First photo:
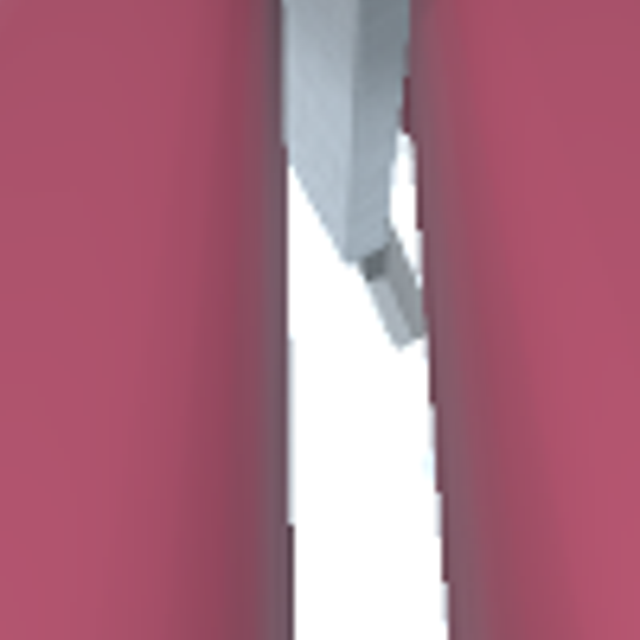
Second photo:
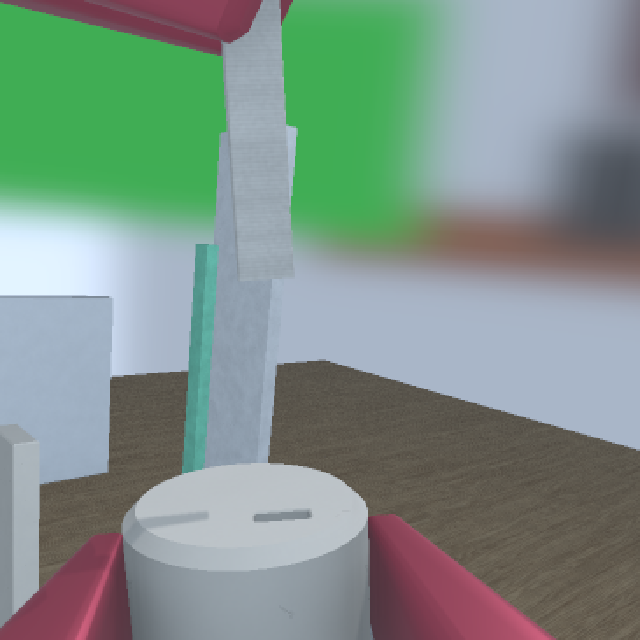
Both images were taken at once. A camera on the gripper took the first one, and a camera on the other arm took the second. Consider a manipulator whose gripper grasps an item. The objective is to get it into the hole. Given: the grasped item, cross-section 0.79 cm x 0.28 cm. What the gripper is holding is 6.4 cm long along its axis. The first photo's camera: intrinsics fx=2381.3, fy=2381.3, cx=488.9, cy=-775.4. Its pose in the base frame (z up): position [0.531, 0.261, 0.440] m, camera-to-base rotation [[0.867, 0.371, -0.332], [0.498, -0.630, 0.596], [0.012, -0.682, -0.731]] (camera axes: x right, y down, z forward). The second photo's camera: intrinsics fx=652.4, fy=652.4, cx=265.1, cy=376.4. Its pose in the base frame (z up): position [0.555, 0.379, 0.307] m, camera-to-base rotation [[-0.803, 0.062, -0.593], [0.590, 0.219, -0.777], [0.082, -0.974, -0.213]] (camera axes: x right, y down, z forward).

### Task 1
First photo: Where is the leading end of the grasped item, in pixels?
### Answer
[333, 192]
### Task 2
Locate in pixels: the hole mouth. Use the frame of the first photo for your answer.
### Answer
[392, 280]
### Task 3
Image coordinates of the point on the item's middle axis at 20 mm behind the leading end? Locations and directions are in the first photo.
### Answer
[336, 96]
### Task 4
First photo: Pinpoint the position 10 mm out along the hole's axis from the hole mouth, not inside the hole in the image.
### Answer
[394, 246]
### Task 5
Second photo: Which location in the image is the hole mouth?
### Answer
[281, 515]
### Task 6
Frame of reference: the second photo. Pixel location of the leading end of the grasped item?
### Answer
[265, 278]
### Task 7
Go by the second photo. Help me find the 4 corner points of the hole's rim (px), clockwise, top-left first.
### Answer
[253, 512], [308, 508], [311, 517], [253, 521]
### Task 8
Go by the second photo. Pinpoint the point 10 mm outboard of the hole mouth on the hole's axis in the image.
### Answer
[278, 450]
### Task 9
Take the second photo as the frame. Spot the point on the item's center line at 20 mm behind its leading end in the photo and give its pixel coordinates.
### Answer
[256, 132]
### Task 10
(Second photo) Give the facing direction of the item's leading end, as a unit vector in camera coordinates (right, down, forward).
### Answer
[0.06, 0.98, 0.20]
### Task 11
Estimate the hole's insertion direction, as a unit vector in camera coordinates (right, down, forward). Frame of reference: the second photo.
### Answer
[0.05, 0.98, 0.20]
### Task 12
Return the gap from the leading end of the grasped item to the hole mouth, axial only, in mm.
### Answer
34
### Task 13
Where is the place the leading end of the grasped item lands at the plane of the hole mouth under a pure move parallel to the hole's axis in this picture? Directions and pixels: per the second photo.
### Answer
[276, 503]
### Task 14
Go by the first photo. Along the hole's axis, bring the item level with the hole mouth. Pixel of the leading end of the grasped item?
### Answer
[335, 318]
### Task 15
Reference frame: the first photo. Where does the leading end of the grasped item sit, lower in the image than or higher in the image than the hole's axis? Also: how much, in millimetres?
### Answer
3 mm lower
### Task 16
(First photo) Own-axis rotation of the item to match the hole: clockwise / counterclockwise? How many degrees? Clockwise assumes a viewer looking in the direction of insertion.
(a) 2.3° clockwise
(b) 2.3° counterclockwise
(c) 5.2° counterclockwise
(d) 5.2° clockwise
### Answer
d
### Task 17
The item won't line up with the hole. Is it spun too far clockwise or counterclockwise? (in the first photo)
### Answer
It's spun 5.2° too far counterclockwise.
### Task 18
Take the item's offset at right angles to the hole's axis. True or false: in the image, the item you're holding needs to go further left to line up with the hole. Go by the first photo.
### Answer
False
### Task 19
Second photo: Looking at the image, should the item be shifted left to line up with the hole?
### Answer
No
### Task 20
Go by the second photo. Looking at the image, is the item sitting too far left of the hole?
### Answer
Yes
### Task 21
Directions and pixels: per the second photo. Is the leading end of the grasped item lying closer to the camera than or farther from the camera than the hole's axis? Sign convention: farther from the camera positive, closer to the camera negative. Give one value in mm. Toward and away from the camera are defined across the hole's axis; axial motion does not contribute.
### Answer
+5
